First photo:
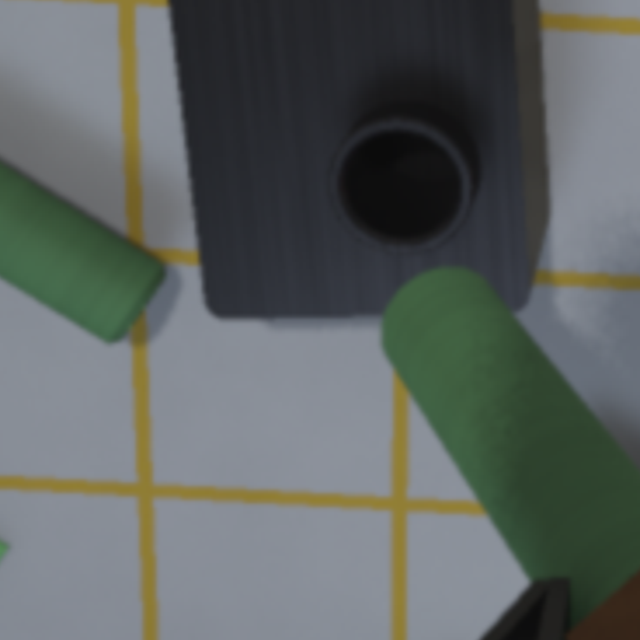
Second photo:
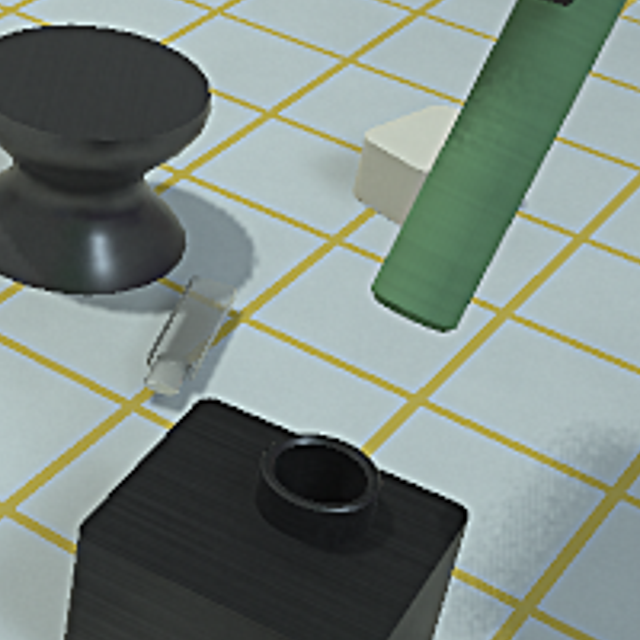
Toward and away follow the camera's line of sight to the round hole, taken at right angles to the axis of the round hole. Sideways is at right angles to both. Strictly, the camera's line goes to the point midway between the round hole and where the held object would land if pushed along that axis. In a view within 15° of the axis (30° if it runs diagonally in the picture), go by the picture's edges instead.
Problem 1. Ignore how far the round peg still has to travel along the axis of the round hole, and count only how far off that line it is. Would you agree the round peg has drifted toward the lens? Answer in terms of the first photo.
No

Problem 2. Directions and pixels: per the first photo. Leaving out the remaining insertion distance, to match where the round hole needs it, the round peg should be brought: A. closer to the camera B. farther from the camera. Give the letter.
A

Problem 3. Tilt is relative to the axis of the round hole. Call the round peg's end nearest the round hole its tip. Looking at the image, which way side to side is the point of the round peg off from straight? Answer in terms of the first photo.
Left

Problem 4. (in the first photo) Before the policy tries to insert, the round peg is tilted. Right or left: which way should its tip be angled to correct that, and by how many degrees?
Right, 28 degrees

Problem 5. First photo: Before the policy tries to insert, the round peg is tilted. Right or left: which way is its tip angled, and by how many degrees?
Left, 28 degrees

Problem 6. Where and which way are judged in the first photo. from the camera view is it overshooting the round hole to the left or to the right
to the right

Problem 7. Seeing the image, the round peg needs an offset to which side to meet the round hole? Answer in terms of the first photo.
The left

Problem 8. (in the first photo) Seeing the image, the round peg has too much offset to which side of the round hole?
The right
